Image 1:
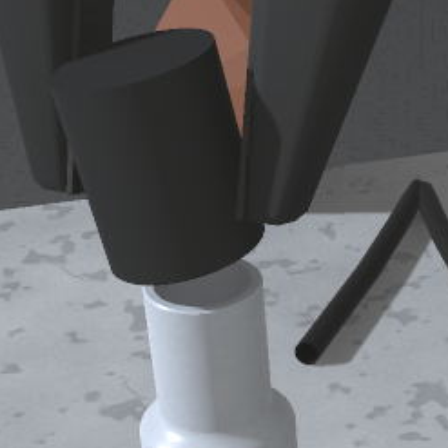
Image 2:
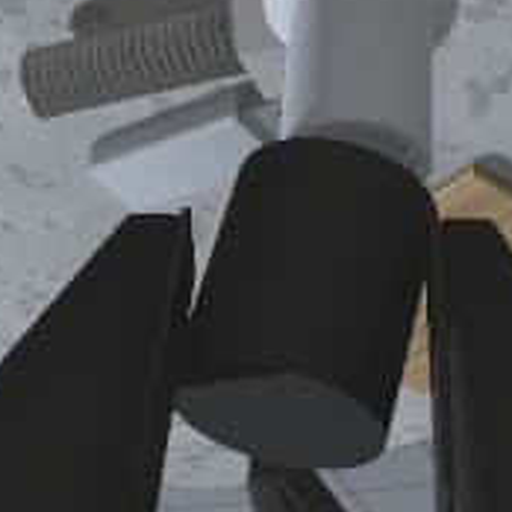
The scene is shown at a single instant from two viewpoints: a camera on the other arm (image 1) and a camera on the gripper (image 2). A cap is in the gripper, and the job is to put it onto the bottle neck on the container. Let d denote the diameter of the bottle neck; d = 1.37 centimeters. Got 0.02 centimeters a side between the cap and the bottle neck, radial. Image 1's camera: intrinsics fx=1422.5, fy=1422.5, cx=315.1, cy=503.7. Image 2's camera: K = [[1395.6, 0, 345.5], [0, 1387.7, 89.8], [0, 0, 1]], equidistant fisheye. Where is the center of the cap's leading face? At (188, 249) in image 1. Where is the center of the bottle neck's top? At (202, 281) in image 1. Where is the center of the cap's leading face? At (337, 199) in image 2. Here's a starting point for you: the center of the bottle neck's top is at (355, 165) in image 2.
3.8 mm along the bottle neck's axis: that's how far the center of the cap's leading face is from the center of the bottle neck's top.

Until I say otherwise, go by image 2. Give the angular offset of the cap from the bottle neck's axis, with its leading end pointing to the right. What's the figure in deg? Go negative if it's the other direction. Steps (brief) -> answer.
Leading end at (337, 199)
20 mm back along its center line: (280, 400)
If it were straight, that would be at (328, 405)
The difference has a component of 48.3 px to the left
At about 12.7 px/mm, that's 48.3 / 12.7 = 3.8 mm
Its tail end leans asin(3.8 / 20) = 11° that way, so its leading end points to the right
=> 11
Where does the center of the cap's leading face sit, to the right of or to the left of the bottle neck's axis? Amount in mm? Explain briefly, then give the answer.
Leading end at (337, 199), bottle neck at (355, 165)
Gap along the axis ≈ 3.8 mm
Pushed straight on, it lands at (339, 164)
Its miss has a component of 16.3 px to the left
Scale that way ≈ 11.34 px/mm
Offset = 16.3 / 11.34 = 1.4 mm
=> left, 1.4 mm
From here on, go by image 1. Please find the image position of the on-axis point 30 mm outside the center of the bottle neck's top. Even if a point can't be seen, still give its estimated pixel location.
(174, 17)
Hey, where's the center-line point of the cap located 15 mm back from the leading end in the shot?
(149, 121)
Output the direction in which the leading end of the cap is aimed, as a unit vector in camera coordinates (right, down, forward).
[0.22, 0.81, 0.54]
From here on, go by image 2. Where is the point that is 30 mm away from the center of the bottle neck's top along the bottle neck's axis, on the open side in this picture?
(344, 477)
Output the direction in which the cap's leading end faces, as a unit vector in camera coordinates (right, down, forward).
[0.22, -0.75, 0.62]
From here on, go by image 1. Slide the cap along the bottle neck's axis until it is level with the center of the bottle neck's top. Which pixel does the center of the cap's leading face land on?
(191, 279)
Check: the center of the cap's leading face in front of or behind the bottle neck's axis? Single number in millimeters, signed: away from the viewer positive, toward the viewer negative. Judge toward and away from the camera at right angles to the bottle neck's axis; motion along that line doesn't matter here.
0.8
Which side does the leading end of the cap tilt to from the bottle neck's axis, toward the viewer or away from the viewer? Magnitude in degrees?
toward, 5 degrees
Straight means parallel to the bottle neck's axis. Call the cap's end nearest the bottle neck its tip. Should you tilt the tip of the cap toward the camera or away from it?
away
